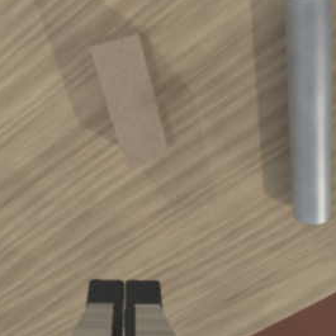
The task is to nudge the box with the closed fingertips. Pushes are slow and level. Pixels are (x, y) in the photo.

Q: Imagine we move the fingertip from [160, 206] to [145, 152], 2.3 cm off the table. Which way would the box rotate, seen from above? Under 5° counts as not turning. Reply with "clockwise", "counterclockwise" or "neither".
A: neither

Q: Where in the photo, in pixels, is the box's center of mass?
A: [132, 98]
